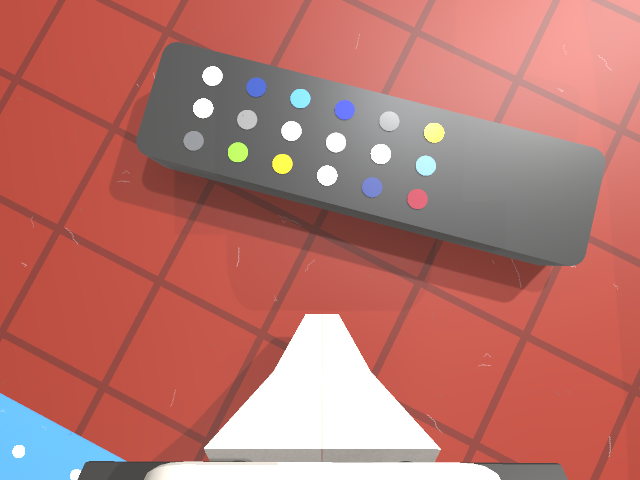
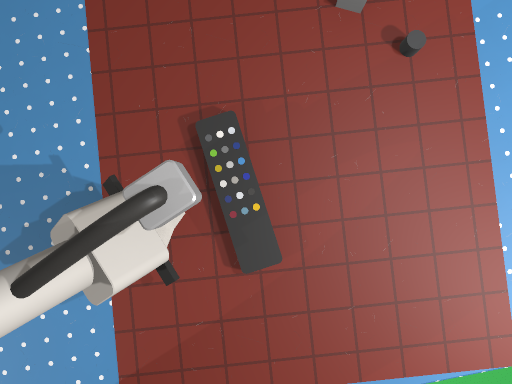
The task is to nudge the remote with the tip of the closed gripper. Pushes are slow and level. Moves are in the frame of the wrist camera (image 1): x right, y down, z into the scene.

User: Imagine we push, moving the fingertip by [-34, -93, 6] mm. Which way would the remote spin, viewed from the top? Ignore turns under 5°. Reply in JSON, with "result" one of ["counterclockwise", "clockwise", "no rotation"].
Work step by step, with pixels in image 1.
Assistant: The push goes from [322, 319] to [230, 64].
In image 1, it goes mostly up.
The center of mass is at [366, 158].
The push's line passes left of the center of mass.
Pushing up, left of the center of mass, turns it clockwise.
Answer: {"result": "clockwise"}
